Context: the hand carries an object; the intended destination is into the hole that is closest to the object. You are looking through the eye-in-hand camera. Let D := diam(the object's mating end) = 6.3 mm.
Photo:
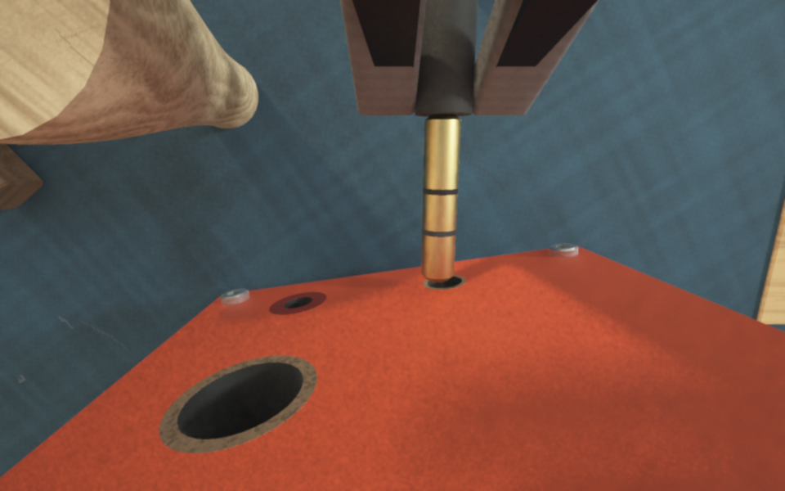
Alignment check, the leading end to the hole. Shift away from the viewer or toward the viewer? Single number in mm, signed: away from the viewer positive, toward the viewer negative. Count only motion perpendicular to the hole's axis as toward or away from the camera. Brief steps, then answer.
Leading end at (437, 277), hole at (444, 282)
Gap along the axis ≈ 2.0 mm
Pushed straight in, it lands at (438, 287)
Its miss has a component of 4.9 px toward the viewer
Scale that way ≈ 1.72 px/mm
Offset = 4.9 / 1.72 = 2.8 mm
Answer: 2.8
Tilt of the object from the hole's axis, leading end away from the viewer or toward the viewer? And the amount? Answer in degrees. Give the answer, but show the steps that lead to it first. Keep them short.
Leading end at (437, 277)
30 mm back along its center line: (443, 114)
If it were straight, that would be at (418, 117)
The difference has a component of 0.6 px toward the viewer
At about 0.65 px/mm, that's 0.6 / 0.65 = 0.9 mm
Its rear end leans asin(0.9 / 30) = 2° that way, so its leading end points away from the viewer
Answer: Away, 2 degrees
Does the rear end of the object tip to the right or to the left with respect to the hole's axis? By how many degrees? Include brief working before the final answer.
Leading end at (437, 277)
30 mm back along its center line: (443, 114)
If it were straight, that would be at (418, 117)
The difference has a component of 24.1 px to the right
At about 5.79 px/mm, that's 24.1 / 5.79 = 4.2 mm
Its rear end leans asin(4.2 / 30) = 8° that way, so its leading end points to the left
Answer: Right, 8 degrees
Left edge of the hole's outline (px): (427, 283)
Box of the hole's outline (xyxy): [427, 276, 462, 288]
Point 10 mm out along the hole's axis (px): (439, 234)
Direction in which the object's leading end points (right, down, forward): [0.00, 0.96, 0.27]
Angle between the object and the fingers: 63 degrees
